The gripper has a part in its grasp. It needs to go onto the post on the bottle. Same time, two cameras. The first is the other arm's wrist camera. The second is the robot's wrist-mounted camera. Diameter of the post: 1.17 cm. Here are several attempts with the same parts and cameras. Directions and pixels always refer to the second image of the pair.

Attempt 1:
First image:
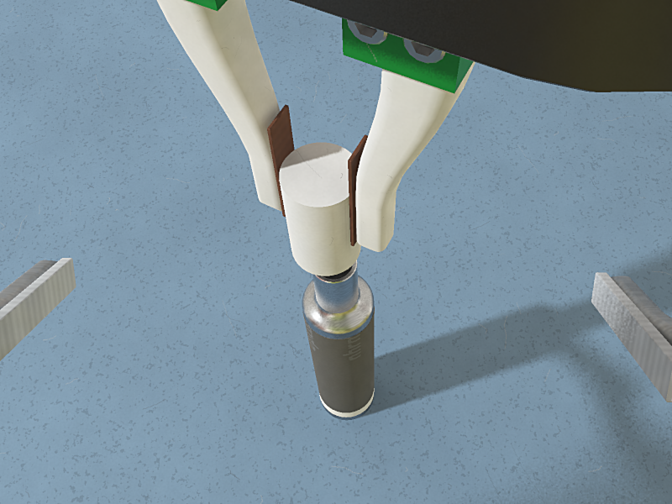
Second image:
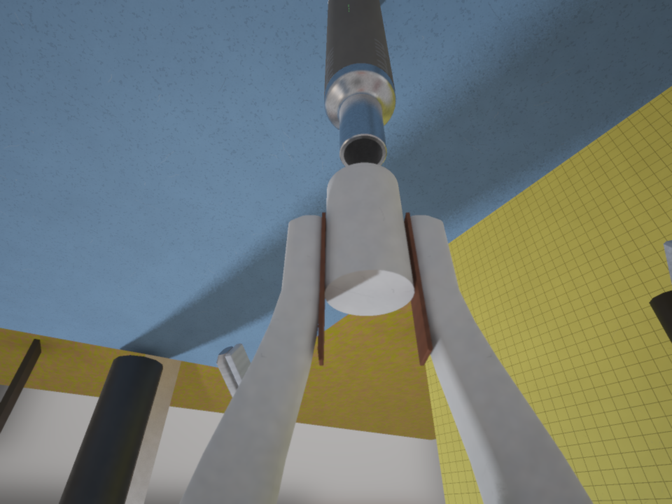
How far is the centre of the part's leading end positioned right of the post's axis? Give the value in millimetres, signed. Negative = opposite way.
-1
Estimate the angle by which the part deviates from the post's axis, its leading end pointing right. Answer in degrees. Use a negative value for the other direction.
0
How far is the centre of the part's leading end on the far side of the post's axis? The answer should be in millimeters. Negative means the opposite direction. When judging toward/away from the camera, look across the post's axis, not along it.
2
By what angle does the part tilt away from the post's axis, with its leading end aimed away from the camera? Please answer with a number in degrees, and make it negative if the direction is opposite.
1
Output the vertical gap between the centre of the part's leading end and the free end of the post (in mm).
10

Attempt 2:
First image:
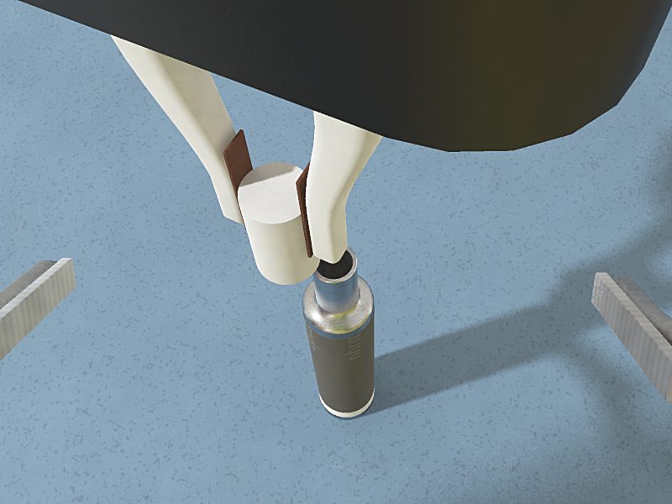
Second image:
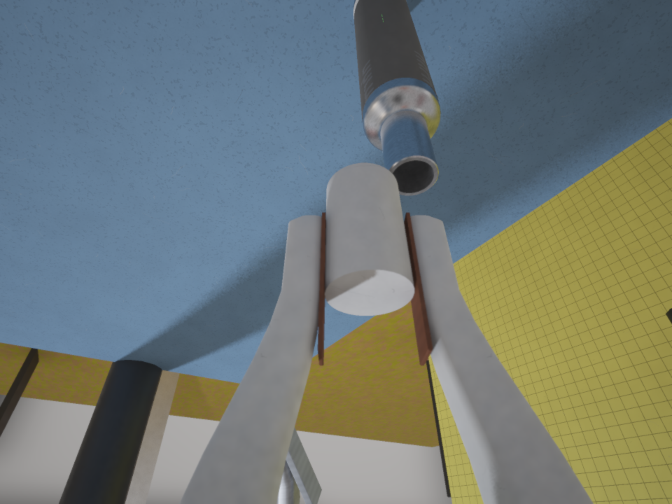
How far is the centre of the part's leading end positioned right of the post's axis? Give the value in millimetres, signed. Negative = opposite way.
-12
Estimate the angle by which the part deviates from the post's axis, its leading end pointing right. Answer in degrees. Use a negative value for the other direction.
0
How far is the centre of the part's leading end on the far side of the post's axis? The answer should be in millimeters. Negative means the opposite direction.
1
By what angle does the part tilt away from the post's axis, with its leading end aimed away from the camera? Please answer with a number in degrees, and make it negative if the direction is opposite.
0
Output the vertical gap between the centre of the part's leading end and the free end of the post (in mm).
0

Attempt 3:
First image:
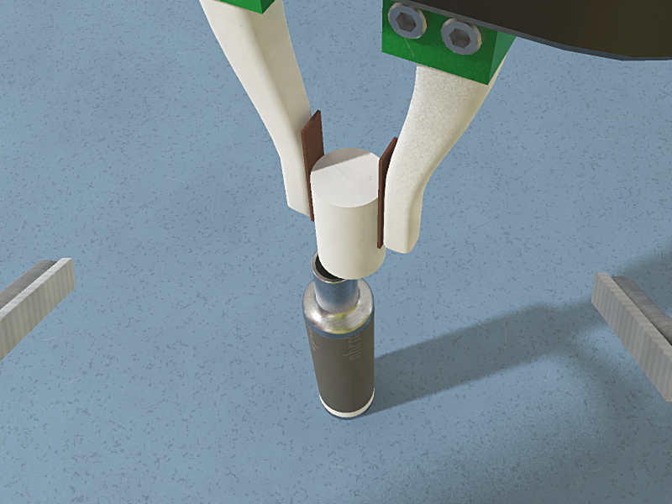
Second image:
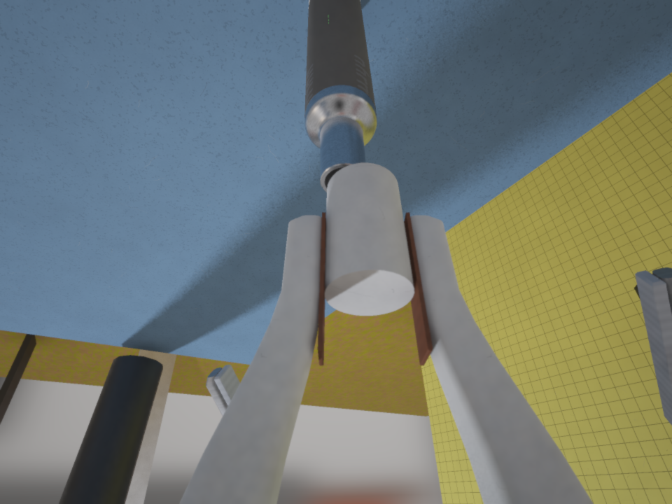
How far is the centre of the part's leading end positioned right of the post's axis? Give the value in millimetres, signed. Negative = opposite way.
4
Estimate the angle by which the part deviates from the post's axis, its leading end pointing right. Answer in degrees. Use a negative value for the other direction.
1
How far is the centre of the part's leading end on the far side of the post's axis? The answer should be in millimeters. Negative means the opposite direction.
-2
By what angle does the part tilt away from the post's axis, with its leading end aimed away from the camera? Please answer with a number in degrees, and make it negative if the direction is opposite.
4
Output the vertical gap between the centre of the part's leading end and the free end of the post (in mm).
5

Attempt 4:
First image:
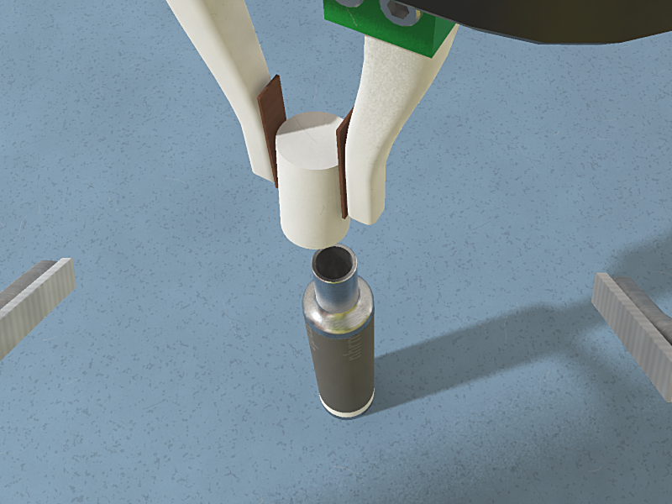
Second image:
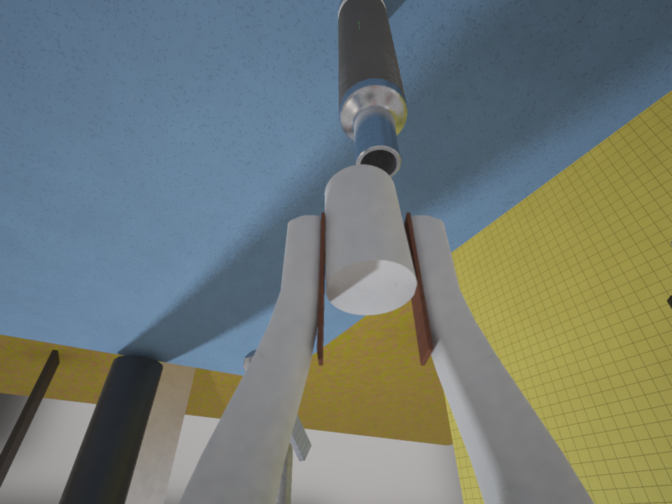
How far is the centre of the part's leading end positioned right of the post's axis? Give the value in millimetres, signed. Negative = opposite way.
-5
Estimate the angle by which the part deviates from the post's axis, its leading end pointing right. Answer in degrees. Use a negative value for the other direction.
-2
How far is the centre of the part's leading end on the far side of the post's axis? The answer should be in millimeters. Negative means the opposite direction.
-2
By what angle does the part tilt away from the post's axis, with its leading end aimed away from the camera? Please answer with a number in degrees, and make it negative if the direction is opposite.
5
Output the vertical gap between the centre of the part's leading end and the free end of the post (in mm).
13

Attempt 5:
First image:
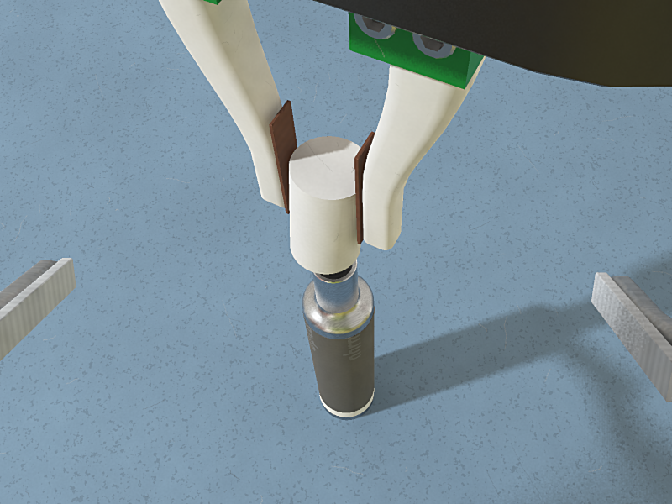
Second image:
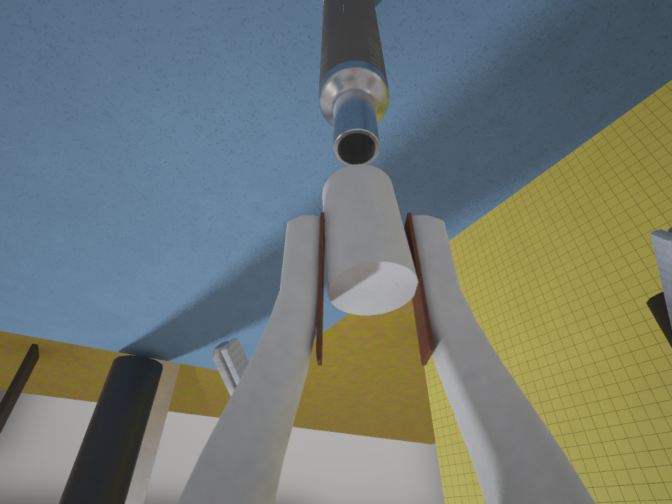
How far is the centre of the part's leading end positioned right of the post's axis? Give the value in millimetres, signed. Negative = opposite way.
0
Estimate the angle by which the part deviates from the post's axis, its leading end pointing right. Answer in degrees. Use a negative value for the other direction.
-4
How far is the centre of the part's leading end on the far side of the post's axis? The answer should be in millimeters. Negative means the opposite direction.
3
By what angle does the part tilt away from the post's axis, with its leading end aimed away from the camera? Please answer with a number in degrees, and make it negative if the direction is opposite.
4
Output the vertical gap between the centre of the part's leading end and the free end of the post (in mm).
13

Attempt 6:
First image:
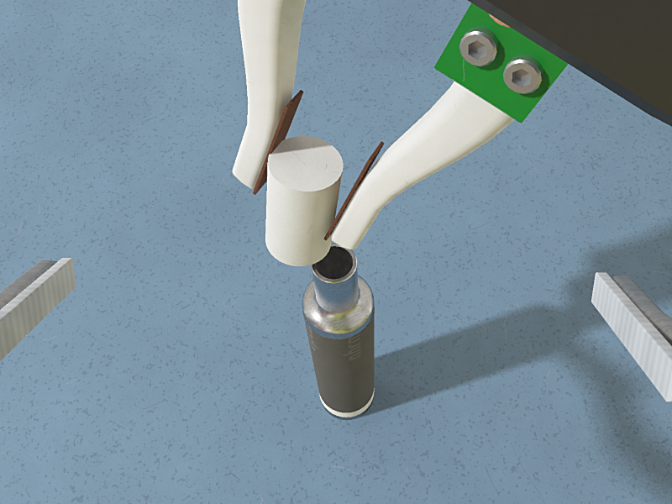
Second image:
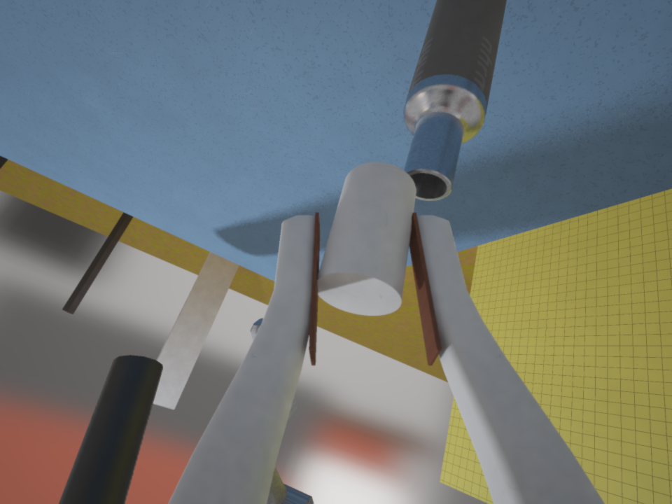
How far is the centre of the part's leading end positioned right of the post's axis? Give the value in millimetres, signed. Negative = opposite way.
-10
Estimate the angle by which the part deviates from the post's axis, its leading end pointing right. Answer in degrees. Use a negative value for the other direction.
-5
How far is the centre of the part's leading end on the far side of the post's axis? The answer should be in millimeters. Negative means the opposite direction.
0
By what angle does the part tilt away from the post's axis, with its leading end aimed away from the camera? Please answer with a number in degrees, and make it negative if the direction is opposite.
9
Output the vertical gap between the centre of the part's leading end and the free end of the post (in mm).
4
